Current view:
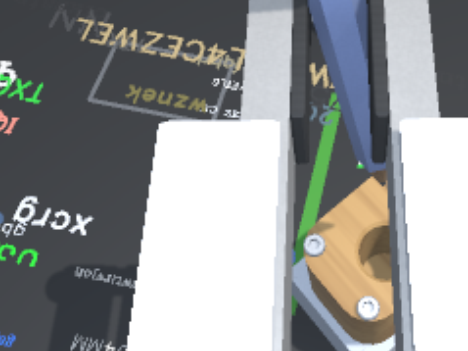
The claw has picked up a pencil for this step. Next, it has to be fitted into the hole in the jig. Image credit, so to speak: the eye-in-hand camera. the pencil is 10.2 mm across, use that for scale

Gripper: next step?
Tilt the pencil's back end 5.2° right and 4.1° away from the camera, pivoting on its leading end. Move the pencil 8 mm toward the camera. Then slide it straight in.
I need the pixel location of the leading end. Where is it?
(383, 184)
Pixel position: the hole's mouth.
(386, 251)
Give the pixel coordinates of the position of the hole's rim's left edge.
(358, 249)
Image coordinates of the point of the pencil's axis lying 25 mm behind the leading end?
(374, 151)
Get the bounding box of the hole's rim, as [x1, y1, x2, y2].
[358, 224, 413, 278]
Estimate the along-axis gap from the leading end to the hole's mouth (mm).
32 mm
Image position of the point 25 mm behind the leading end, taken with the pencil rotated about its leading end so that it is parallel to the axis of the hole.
(383, 144)
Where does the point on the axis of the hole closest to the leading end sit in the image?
(387, 212)
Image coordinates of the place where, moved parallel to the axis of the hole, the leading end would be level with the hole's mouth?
(382, 225)
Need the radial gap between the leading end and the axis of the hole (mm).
8 mm
